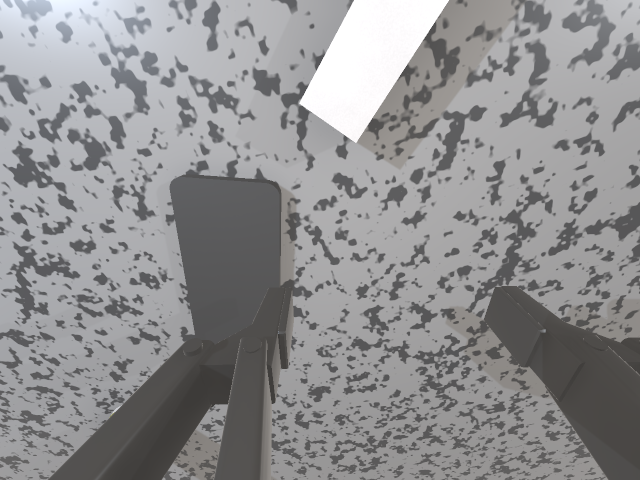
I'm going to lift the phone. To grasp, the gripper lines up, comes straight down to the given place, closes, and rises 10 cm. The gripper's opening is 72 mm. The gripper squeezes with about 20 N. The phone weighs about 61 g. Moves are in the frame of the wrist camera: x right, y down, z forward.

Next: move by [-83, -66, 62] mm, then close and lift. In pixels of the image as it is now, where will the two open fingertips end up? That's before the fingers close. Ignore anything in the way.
[166, 170] and [285, 169]

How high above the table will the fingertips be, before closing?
4 mm

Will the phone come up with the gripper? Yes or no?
No
